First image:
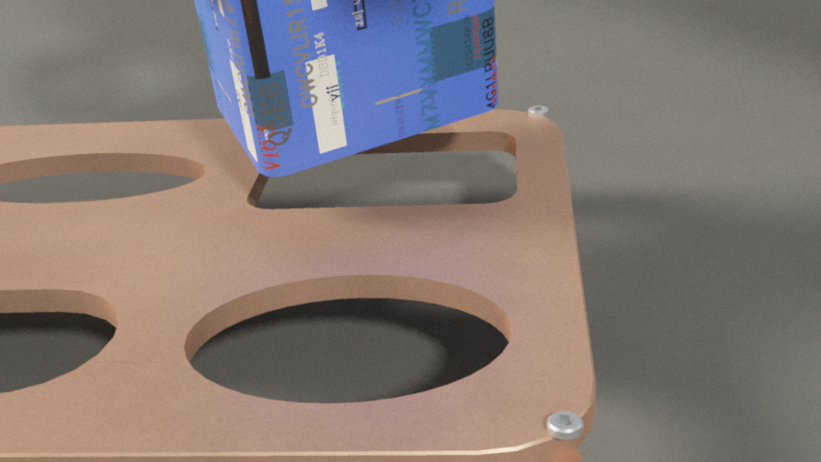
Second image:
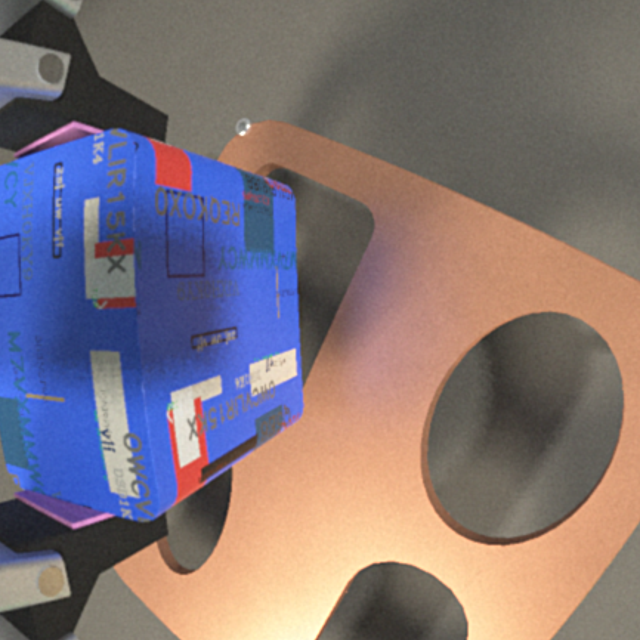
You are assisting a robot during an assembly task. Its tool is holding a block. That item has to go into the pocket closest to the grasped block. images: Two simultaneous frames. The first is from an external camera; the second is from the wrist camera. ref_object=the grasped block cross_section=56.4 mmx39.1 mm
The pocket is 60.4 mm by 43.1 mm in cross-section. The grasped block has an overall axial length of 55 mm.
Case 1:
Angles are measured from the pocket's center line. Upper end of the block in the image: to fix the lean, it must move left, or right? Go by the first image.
right

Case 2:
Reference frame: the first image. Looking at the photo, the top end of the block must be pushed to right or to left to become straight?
right

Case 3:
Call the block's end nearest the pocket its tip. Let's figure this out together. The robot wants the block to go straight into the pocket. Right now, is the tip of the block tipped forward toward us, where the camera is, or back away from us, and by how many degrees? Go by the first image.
Back away from us, 11 degrees.

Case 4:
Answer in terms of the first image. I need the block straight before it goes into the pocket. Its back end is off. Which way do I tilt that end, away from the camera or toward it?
Away from the camera.

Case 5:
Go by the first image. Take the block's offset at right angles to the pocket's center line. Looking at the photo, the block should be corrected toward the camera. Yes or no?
No

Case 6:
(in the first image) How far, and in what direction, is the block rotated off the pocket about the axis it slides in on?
28 degrees counterclockwise

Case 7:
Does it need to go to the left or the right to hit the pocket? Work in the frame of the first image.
right
